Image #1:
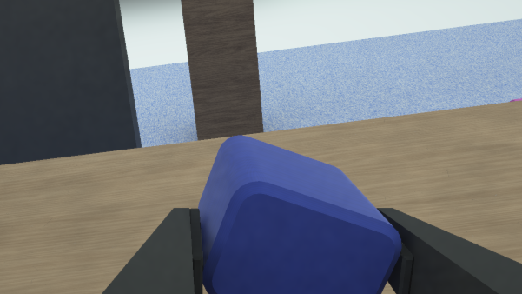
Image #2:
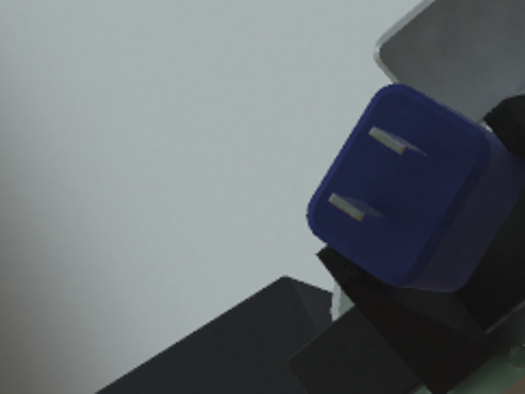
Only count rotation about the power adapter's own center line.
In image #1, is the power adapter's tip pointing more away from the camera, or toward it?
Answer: Away
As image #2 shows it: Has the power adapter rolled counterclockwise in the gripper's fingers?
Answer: Yes
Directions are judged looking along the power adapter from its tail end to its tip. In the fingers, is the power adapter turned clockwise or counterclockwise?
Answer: Clockwise
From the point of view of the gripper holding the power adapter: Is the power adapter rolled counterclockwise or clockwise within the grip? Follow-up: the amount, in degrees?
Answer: Clockwise, 19°
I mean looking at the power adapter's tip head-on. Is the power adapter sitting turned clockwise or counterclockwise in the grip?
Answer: Counterclockwise
